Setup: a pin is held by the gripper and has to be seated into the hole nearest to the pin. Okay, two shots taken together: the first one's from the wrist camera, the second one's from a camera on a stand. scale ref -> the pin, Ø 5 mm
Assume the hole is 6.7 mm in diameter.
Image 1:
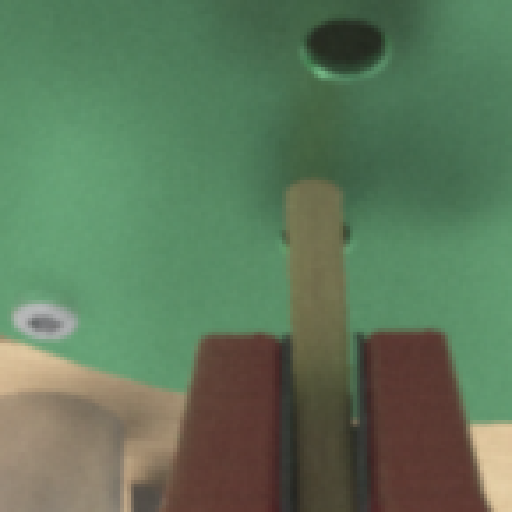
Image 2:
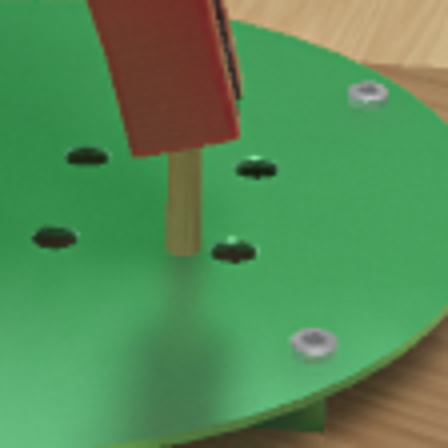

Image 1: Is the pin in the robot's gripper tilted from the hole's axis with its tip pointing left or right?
Left
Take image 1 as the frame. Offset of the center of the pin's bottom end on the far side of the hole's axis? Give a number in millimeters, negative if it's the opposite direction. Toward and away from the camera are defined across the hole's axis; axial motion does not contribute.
-7.1
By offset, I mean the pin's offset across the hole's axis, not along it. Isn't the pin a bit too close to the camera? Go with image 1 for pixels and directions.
Yes
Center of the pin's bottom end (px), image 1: (312, 196)
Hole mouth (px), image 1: (316, 239)
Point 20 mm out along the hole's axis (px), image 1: (316, 424)
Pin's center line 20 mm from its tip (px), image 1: (322, 386)
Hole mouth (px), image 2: (233, 250)
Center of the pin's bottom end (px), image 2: (184, 248)
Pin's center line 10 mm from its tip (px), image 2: (184, 186)
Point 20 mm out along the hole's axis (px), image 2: (235, 126)
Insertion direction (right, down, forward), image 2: [0.02, 0.86, 0.52]
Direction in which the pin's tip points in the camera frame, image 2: [0.02, 0.88, 0.48]
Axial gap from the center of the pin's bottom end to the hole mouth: 0.3 mm
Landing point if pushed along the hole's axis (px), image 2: (184, 250)
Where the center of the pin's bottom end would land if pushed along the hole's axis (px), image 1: (312, 193)
